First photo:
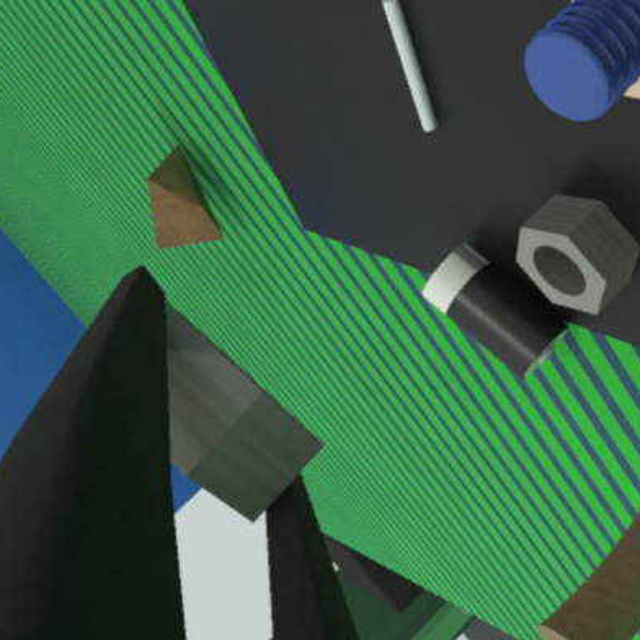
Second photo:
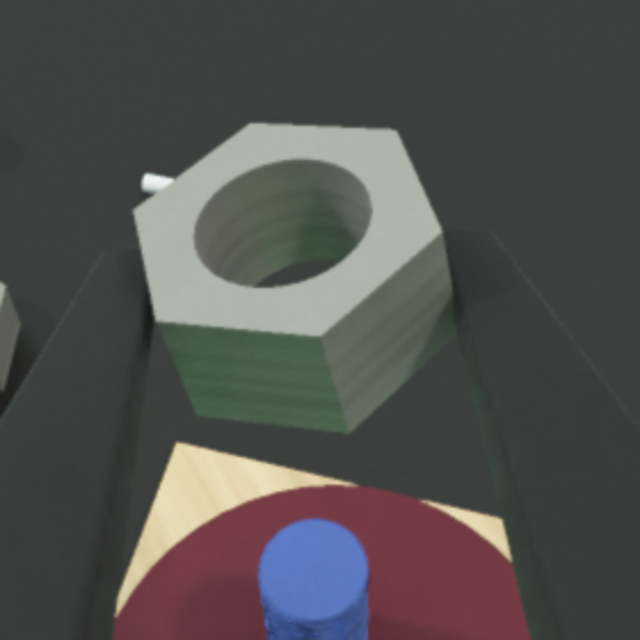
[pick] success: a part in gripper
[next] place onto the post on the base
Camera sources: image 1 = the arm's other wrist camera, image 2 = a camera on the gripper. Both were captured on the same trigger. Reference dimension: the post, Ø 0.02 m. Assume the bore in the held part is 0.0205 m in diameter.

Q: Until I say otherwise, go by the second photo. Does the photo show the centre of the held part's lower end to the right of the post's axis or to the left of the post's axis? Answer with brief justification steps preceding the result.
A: Leading end at (312,319), post at (313,568)
Gap along the axis ≈ 83.8 mm
Pushed straight on, it lands at (323,578)
Its miss has a component of 9.6 px right
Scale that way ≈ 5.73 px/mm
Offset = 9.6 / 5.73 = 1.7 mm
Answer: Right
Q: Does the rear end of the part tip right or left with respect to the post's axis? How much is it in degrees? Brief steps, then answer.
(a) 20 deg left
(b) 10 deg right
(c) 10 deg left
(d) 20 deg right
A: Leading end at (312,319)
10 mm back along its center line: (295,263)
If it were straight, that would be at (310,272)
The difference has a component of 14.6 px left
At about 8.68 px/mm, that's 14.6 / 8.68 = 1.7 mm
Its rear end leans asin(1.7 / 10) = 10° that way, so its leading end points right
Answer: c
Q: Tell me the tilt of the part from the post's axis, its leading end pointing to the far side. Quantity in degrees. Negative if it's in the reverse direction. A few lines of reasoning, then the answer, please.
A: If it were straight, the part would be seen about 33° from end-on
It's seen about 43° from end-on
Its rear end leans 43 - 33 = 10° to the far side, so its leading end points to the near side
Answer: -10
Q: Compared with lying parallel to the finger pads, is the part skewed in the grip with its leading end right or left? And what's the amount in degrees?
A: Right, 10 deg
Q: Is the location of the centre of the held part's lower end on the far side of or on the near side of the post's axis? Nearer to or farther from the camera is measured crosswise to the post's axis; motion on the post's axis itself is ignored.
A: Near side
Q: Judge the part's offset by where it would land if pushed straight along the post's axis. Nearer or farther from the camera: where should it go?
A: farther
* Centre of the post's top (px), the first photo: (563,79)
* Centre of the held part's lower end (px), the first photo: (243,370)
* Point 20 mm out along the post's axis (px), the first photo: (493,144)
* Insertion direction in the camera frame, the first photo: [0.71, -0.67, 0.23]
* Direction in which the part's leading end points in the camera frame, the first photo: [0.67, -0.74, 0.00]
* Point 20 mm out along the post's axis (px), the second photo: (310,521)
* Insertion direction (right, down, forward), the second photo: [-0.02, 0.57, 0.82]
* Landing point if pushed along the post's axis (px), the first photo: (567,70)
